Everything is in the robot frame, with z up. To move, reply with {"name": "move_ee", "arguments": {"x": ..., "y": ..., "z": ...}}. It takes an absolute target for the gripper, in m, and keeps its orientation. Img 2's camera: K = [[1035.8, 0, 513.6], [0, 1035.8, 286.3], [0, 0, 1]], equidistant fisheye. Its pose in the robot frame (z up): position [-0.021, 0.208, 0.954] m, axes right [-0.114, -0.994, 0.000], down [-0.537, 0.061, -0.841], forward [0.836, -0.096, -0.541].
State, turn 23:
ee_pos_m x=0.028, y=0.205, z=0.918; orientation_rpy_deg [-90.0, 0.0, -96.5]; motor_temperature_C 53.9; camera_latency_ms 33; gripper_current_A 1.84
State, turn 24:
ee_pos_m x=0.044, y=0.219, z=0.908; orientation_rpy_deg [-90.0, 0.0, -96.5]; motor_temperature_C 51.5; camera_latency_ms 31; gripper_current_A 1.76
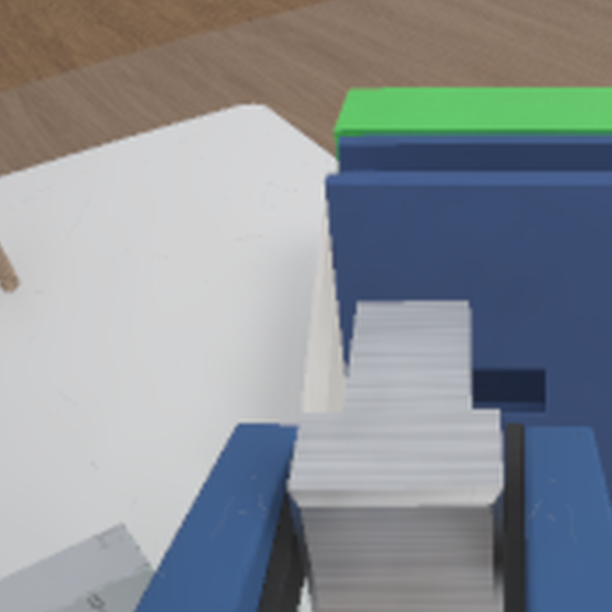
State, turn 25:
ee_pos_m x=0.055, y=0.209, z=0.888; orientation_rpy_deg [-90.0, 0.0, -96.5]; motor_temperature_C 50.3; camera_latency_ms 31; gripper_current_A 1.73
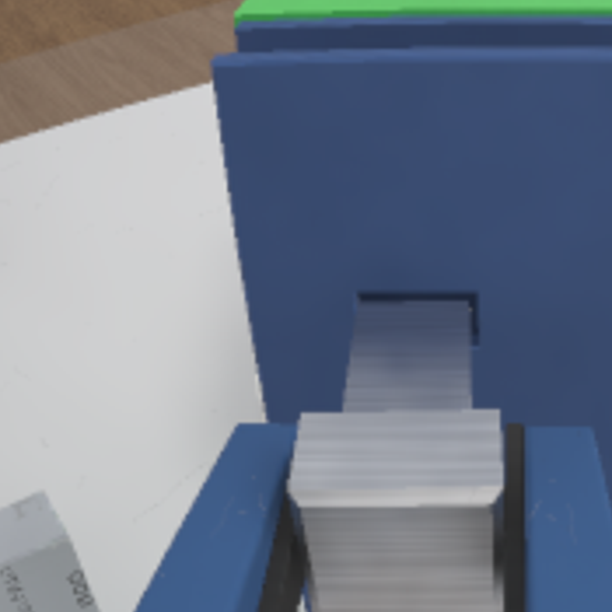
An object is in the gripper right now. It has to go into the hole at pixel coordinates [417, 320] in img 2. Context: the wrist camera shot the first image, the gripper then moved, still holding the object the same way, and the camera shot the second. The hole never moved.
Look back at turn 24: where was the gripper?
x=0.044, y=0.219, z=0.908

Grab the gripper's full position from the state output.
x=0.055, y=0.209, z=0.888

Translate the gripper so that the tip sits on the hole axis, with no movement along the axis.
{"name": "move_ee", "arguments": {"x": 0.055, "y": 0.209, "z": 0.886}}

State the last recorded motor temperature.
50.3 C
